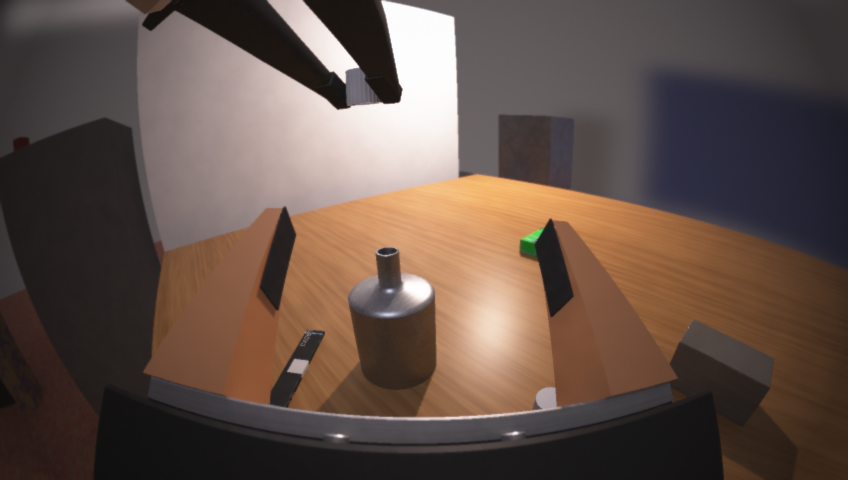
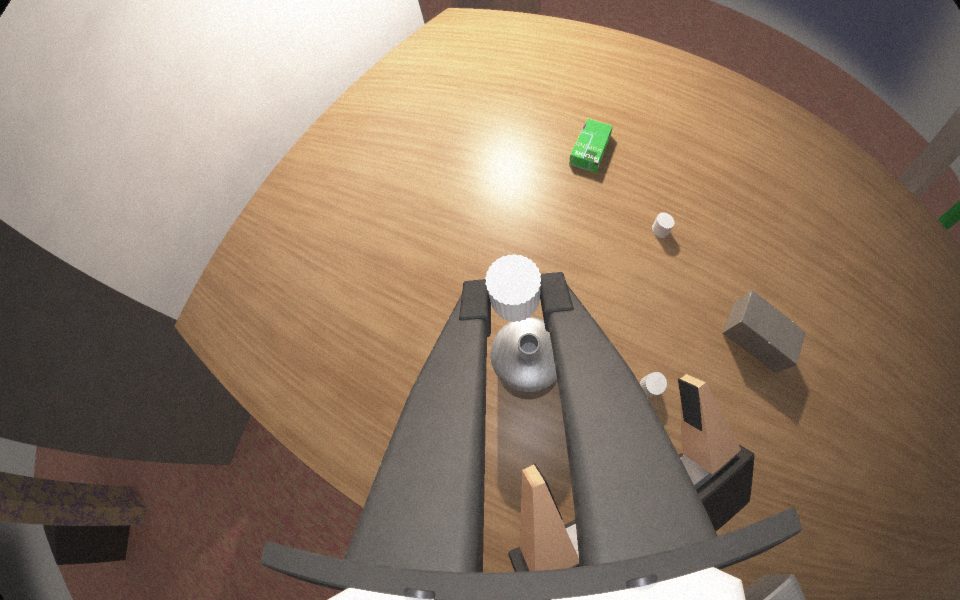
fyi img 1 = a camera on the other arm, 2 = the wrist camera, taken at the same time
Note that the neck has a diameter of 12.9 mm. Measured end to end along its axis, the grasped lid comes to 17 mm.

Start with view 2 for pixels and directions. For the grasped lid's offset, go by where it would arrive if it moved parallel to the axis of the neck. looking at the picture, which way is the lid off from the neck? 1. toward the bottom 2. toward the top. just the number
1

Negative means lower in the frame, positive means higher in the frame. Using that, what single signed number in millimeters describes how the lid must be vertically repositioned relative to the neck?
+2.7 mm

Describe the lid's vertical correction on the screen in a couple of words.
Move it up

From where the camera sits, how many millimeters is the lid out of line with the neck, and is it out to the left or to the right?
4.9 mm, to the left
